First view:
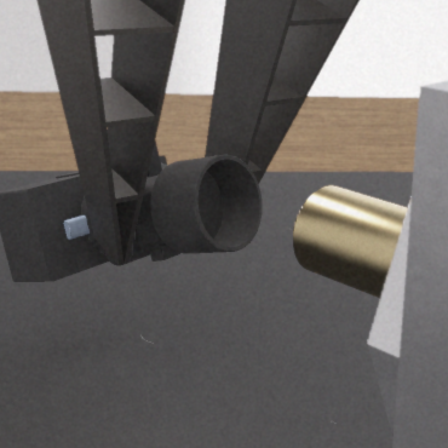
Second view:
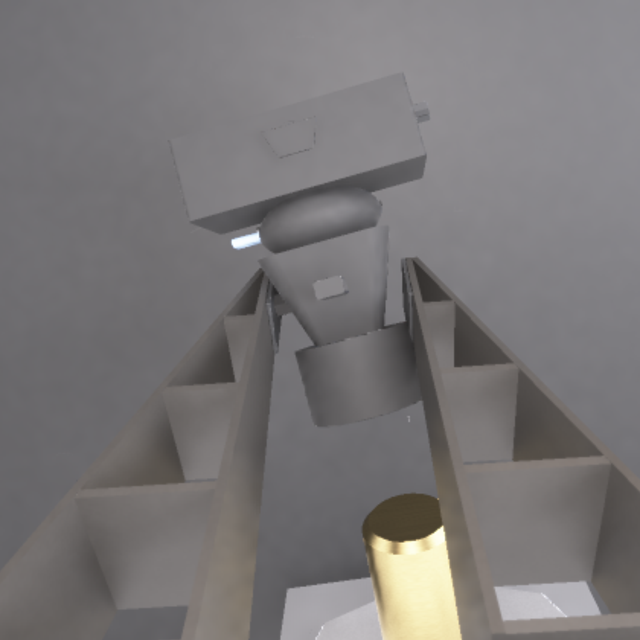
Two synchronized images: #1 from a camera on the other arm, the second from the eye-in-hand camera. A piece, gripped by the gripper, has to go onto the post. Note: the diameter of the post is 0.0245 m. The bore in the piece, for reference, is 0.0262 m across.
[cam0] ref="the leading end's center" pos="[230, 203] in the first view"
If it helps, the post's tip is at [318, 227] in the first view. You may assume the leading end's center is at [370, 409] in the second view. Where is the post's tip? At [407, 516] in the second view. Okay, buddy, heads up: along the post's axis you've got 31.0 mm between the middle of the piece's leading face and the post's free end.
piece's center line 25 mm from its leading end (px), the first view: [172, 208]
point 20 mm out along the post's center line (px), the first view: [267, 209]
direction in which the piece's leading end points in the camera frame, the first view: [0.80, -0.05, -0.59]
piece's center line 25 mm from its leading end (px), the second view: [344, 311]
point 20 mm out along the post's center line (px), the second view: [395, 446]
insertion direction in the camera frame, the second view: [0.17, 0.96, 0.22]
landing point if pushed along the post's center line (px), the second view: [390, 519]
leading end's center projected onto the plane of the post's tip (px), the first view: [307, 230]
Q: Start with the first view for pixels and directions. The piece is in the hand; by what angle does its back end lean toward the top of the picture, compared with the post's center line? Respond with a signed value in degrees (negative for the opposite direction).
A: -17.6
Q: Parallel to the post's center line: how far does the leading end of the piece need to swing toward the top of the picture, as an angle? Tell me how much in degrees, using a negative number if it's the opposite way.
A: -17.6
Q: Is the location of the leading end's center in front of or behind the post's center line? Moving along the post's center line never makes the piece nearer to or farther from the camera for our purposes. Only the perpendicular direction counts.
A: in front
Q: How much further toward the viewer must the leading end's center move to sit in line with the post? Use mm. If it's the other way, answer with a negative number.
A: -4.1
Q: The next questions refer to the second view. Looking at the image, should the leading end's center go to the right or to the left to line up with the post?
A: right
